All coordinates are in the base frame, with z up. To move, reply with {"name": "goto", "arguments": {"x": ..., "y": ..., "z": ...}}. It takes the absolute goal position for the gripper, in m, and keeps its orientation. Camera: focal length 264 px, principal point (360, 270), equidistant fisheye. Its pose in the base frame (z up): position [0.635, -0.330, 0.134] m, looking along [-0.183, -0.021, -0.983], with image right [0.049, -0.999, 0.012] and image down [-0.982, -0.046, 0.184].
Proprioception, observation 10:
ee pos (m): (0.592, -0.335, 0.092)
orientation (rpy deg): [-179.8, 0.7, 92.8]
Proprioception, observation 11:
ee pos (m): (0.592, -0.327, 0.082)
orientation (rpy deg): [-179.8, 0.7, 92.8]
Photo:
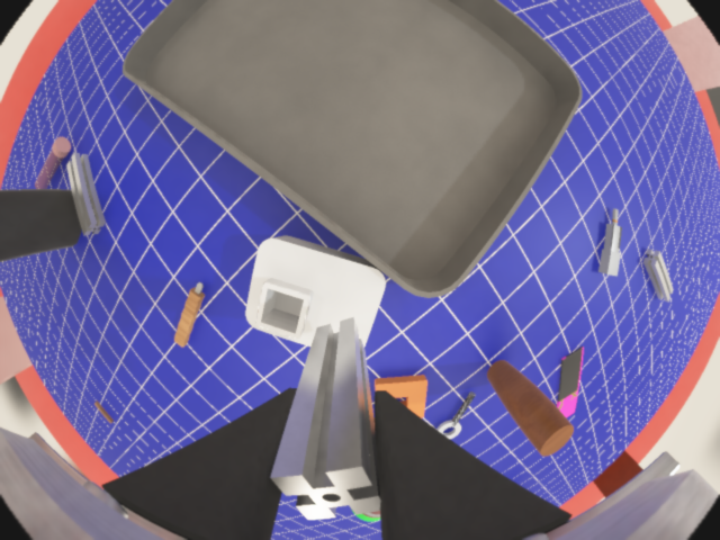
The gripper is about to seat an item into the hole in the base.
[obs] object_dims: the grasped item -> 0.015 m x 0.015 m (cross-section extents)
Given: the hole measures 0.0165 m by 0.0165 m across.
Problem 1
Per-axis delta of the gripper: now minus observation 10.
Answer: (0.000, 0.008, -0.010)

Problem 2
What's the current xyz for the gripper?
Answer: (0.592, -0.327, 0.082)

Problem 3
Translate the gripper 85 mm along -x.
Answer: {"name": "goto", "arguments": {"x": 0.507, "y": -0.327, "z": 0.082}}

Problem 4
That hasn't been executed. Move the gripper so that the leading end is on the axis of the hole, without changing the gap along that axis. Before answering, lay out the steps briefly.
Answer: Now at (0.592, -0.327, 0.082)
Move by (0.006, 0.027, 0.000)
x: 0.592 + 0.006 = 0.598
y: -0.327 + 0.027 = -0.300
z: 0.082 + 0.000 = 0.082
Answer: {"name": "goto", "arguments": {"x": 0.598, "y": -0.300, "z": 0.082}}
